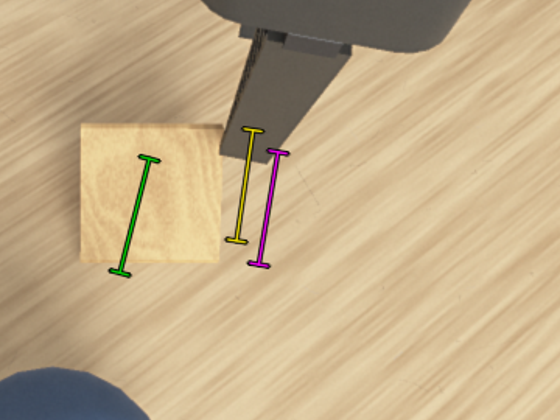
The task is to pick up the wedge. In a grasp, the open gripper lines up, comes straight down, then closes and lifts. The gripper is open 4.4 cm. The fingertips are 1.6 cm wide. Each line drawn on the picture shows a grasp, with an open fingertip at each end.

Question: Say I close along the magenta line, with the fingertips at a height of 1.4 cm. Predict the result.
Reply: The fingers miss it, and close on air.
